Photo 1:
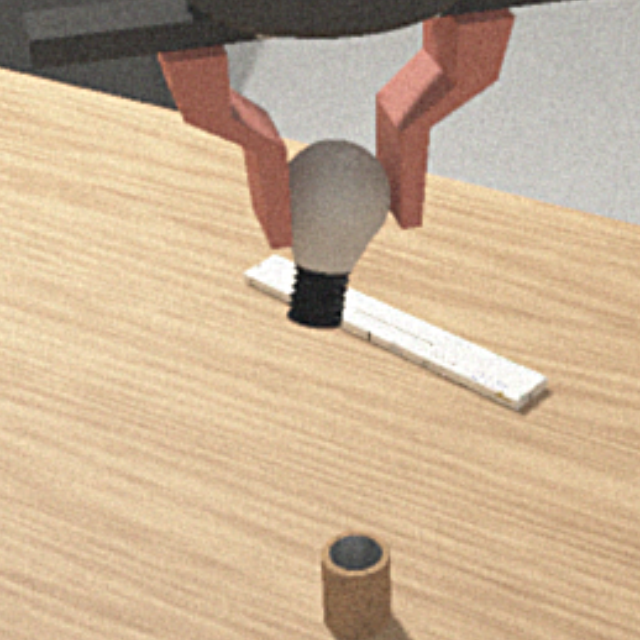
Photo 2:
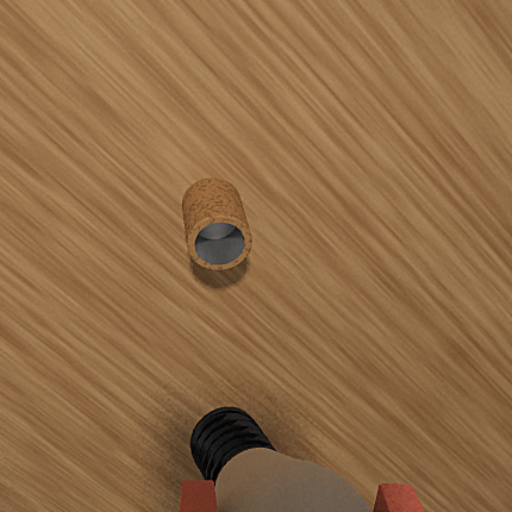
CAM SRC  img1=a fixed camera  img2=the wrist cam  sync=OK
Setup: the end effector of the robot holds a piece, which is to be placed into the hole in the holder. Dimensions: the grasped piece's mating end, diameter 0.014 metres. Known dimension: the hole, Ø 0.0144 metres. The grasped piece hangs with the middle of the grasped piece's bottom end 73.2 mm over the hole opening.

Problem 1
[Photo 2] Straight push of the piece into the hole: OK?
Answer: Not yet. Swing the piece's tail end 17° to the left and 10° away from the viewer, pivoting on its leading end. Move the piece 7.2 mm to the right and 4.4 mm away from the viewer. Then push it straight in.
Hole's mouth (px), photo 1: (355, 552)
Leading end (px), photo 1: (314, 321)
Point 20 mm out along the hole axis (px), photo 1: (354, 494)
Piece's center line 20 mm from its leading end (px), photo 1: (327, 239)
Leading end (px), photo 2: (222, 437)
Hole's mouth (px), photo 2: (219, 243)
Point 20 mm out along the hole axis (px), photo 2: (228, 285)
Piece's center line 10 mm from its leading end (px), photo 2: (243, 469)
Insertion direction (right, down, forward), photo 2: [0.01, -0.43, 0.90]
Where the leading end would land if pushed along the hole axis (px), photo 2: (192, 235)
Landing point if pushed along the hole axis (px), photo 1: (323, 551)
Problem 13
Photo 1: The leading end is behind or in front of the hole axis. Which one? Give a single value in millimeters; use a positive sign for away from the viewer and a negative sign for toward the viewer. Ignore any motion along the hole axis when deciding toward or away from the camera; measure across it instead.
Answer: 0.9
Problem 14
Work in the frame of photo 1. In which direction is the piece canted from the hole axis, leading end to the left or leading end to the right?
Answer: Left
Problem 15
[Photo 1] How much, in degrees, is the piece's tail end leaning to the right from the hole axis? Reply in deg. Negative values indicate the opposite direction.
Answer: 11
